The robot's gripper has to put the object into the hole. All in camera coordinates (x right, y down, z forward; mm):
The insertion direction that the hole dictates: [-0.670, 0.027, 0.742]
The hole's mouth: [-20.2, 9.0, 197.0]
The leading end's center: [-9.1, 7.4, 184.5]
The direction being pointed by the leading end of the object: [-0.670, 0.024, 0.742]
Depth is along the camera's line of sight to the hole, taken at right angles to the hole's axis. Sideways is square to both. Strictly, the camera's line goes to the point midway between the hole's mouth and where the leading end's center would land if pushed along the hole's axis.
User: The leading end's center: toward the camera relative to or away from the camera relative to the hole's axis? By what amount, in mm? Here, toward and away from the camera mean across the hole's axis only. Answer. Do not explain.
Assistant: 0.2 mm toward
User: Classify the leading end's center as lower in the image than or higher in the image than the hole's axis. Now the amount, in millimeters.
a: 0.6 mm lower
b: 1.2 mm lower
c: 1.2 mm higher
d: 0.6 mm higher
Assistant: c
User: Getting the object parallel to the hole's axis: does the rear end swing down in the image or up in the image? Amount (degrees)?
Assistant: 0°
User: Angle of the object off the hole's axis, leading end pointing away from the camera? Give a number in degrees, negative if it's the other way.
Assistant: 0
